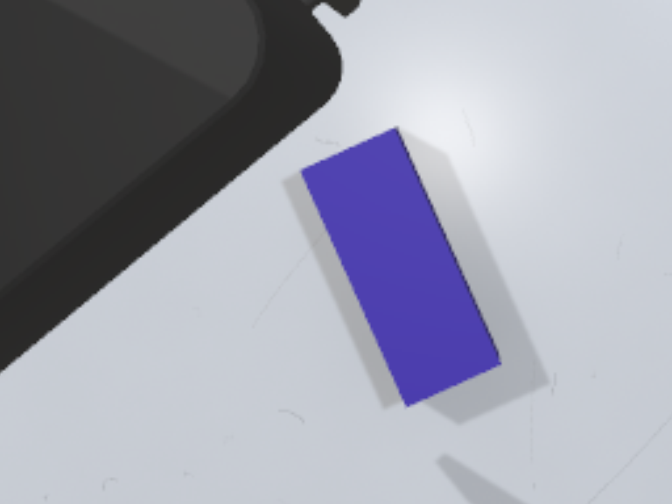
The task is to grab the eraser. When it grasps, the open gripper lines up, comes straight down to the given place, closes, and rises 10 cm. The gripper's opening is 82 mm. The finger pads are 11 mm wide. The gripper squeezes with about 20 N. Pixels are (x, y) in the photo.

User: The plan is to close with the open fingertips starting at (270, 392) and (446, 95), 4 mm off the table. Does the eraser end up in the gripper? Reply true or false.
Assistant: true
